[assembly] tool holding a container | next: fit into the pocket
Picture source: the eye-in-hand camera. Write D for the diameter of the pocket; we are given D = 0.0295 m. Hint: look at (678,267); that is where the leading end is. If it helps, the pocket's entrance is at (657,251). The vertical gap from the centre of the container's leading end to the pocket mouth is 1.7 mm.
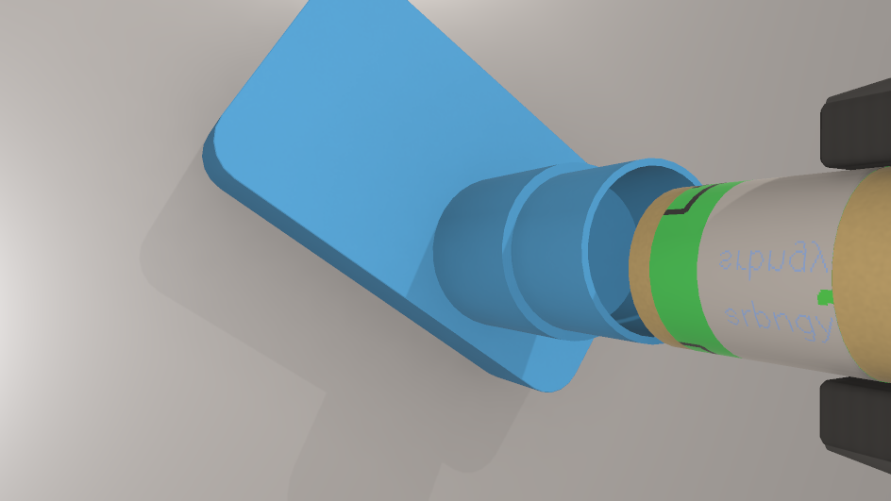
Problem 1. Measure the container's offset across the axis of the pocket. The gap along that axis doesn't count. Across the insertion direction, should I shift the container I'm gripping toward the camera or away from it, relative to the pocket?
I should shift it toward the camera.
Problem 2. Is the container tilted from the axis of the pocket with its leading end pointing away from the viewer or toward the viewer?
Toward
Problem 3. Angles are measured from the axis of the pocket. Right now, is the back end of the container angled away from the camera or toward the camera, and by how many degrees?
Away from the camera, 3 degrees
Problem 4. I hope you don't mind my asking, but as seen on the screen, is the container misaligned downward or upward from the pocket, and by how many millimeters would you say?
Downward, 2.7 mm
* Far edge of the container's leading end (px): (723,267)
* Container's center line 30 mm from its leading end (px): (861,273)
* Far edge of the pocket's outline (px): (718,252)
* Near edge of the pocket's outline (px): (588,250)
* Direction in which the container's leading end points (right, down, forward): [-0.48, 0.00, 0.88]
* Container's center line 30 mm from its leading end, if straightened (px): (853,271)
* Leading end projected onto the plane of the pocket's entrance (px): (670,267)
